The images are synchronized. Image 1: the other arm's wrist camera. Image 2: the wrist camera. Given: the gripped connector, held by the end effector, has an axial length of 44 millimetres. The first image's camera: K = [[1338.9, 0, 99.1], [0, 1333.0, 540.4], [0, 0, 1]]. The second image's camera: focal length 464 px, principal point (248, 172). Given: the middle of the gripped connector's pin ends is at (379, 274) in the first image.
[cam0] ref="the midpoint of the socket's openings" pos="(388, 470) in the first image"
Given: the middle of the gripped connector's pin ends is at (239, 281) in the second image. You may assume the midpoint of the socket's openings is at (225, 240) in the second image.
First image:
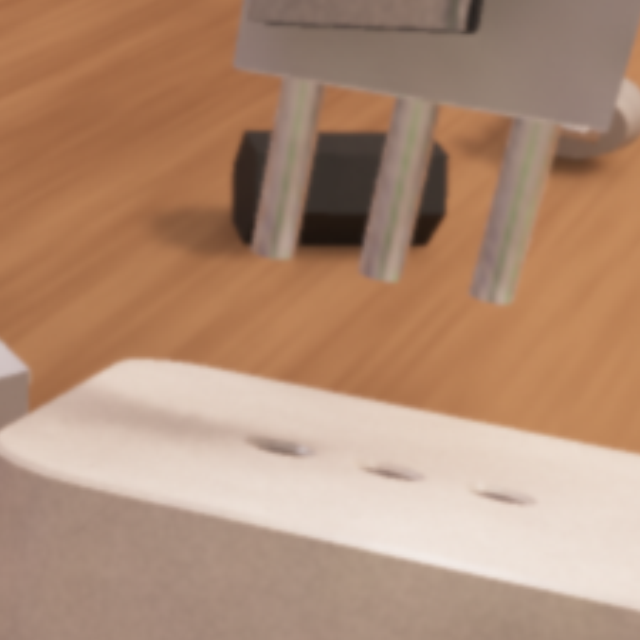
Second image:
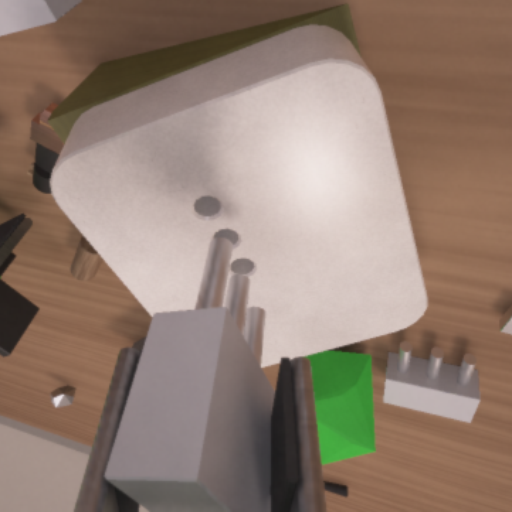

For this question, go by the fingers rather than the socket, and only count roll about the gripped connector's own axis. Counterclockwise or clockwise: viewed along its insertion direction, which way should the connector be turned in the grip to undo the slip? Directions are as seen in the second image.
It should be turned clockwise in the grip.
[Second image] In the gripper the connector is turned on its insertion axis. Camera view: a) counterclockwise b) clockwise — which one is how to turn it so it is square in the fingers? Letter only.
b
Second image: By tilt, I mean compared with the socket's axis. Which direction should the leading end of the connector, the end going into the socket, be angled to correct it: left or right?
left
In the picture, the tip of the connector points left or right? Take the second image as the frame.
right
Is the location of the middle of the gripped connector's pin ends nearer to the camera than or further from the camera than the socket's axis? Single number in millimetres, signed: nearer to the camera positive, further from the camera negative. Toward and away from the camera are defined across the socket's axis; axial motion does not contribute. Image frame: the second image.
7
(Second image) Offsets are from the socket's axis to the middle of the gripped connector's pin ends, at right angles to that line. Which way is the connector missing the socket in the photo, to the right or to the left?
It's missing it to the right.
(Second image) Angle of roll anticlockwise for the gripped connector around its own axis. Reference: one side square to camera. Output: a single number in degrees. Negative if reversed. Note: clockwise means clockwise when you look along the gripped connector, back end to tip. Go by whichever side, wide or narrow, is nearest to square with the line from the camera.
24
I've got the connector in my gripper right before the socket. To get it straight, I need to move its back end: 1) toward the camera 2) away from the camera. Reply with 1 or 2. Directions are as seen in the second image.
1
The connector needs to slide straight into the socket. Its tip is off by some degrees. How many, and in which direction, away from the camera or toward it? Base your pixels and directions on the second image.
4 degrees, toward the camera.
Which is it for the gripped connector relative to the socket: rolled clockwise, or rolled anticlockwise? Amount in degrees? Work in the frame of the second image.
clockwise, 3°
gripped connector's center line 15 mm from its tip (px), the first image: (411, 135)
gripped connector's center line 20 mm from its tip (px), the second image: (226, 368)
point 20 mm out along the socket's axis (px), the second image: (228, 302)
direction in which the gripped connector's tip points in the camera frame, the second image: [0.11, -0.64, 0.76]
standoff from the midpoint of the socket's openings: 20 mm
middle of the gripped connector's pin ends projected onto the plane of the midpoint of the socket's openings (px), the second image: (235, 219)
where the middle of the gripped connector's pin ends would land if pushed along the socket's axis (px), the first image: (339, 450)
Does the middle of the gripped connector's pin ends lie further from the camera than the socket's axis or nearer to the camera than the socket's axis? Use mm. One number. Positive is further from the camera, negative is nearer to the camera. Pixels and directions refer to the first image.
5
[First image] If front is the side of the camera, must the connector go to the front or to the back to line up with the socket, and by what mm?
To the front, 5 mm.
